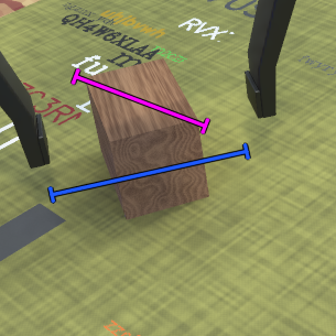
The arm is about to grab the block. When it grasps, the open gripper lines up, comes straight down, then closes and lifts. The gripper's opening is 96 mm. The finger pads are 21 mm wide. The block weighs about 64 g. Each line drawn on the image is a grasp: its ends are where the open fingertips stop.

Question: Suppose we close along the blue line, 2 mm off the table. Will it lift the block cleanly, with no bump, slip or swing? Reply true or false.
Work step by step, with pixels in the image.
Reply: Open fingertips: (51, 194) and (246, 151)
Way in: clear.
The fingers overlap it by 41 mm from their tips.
Width at the pads: 40 mm
Once gripped, the pads press on it head-on.
Weight: about 64 g
Center of mass: (145, 135), 3 mm horizontally from the middle of where it's gripped
The pads can hold that.
Answer: true
